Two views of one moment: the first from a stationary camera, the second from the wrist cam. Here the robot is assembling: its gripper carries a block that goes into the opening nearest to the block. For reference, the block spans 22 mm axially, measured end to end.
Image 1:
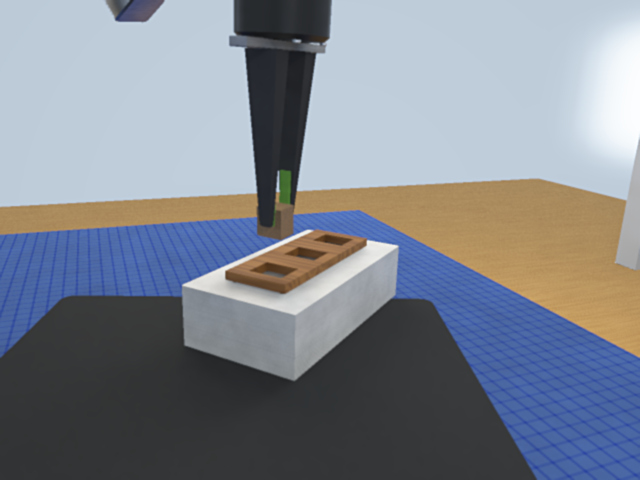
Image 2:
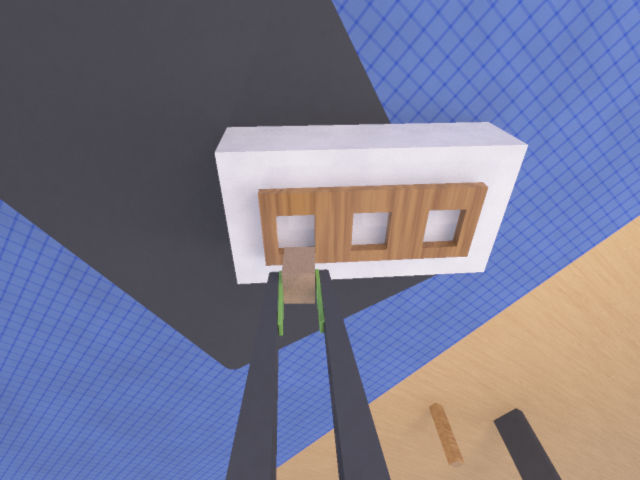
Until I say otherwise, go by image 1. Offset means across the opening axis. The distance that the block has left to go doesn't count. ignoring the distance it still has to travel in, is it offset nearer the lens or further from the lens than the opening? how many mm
further from the lens, 1 mm
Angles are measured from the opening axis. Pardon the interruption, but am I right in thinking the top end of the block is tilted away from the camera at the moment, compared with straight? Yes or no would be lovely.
No
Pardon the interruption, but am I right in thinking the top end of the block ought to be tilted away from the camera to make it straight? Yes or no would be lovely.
Yes
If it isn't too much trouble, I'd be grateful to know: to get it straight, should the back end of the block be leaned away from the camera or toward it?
Away
